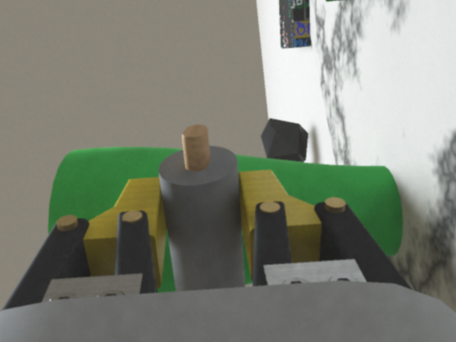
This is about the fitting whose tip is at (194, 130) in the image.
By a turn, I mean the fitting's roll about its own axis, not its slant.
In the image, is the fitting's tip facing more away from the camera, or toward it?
Toward
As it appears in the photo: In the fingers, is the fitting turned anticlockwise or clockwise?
Clockwise
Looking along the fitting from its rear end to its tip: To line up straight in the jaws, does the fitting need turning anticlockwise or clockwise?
Clockwise
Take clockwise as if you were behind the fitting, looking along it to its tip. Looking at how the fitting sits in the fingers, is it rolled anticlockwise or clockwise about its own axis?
Anticlockwise
